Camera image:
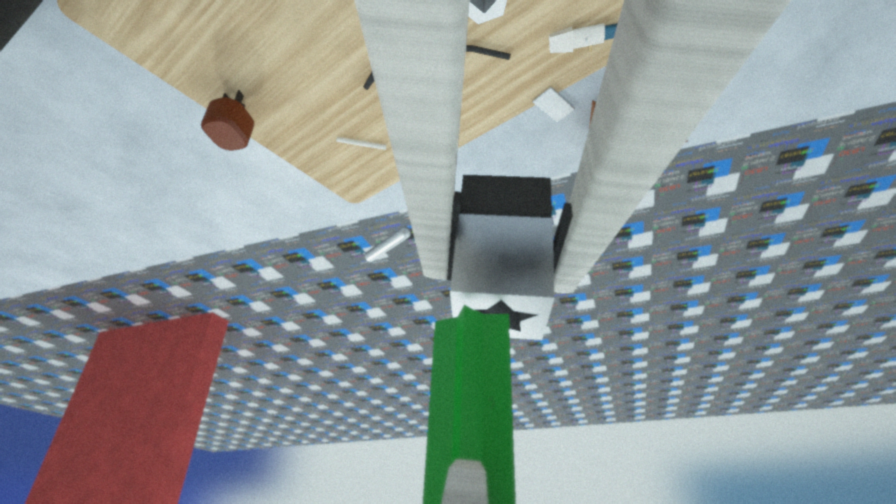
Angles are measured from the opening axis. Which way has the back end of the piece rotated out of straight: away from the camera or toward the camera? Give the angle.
Toward the camera, 3.7°
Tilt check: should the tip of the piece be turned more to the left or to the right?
right
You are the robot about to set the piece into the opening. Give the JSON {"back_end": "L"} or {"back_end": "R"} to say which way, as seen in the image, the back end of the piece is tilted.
{"back_end": "R"}
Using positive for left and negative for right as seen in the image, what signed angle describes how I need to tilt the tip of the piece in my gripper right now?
-3.2°
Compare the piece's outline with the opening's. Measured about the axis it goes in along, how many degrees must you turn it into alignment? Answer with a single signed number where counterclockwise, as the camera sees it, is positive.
-13.7 degrees
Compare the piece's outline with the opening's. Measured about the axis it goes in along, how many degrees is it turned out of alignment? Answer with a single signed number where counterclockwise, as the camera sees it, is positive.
+13.7 degrees
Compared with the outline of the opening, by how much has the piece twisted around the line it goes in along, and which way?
Anticlockwise, 13.7°.
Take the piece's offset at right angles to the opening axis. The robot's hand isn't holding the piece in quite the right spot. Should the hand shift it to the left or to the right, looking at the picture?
It should shift it to the right.
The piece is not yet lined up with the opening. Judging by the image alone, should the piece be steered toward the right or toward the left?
Toward the right
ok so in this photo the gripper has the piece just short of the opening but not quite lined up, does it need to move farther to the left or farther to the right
farther to the right
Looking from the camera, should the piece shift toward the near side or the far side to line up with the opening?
Far side
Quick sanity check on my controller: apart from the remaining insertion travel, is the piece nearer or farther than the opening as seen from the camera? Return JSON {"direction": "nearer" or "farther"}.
{"direction": "nearer"}
